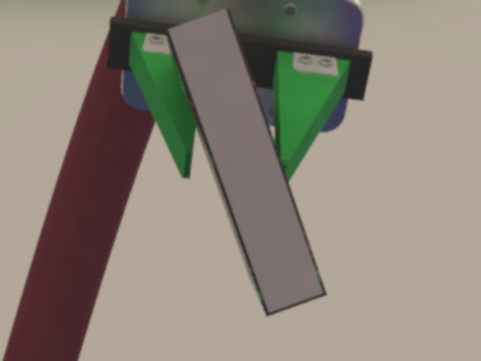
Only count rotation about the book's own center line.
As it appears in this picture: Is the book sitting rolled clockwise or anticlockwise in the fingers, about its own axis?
Anticlockwise

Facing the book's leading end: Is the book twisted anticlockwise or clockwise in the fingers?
Anticlockwise

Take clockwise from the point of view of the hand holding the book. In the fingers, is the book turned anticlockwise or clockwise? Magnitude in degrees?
Clockwise, 26°

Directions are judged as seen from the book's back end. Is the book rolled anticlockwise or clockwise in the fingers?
Clockwise

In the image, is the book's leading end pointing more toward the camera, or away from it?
Toward
